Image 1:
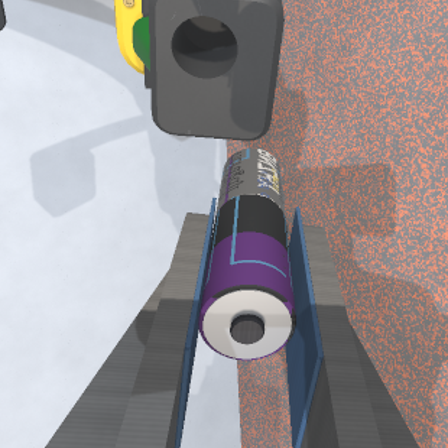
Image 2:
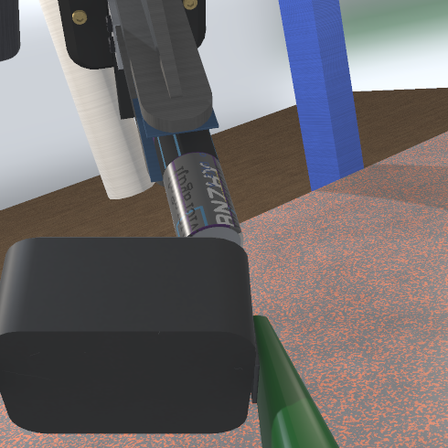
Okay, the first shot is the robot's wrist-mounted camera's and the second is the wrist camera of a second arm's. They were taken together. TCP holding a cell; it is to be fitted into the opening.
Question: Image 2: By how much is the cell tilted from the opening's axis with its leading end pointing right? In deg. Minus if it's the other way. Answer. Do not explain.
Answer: 11
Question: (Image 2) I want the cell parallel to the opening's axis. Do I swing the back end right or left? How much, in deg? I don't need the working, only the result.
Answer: Right, 11°
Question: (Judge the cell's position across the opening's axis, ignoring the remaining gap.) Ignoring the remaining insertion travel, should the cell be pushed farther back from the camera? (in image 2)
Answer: No.
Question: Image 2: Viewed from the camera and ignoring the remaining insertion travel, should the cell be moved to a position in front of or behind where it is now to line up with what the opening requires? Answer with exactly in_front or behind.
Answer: in_front
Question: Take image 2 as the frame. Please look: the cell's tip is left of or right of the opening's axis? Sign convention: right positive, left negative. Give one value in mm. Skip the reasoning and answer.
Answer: 23.4
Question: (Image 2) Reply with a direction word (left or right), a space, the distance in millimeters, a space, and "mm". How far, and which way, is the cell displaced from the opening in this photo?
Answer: right 23.4 mm
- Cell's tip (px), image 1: (252, 174)
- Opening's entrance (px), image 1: (204, 48)
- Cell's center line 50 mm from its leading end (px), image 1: (247, 325)
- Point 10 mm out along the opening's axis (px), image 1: (201, 64)
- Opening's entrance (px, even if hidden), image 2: (95, 280)
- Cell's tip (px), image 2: (212, 247)
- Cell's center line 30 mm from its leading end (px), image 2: (186, 155)
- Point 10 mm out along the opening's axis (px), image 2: (99, 240)
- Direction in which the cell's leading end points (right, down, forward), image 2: [0.18, 0.75, -0.63]
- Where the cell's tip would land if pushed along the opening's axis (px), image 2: (215, 324)
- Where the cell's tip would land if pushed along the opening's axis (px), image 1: (252, 130)
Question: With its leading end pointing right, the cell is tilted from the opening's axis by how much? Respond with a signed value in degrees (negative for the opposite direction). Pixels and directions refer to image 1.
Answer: 2
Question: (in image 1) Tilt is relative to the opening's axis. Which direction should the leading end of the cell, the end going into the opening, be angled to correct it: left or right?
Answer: left
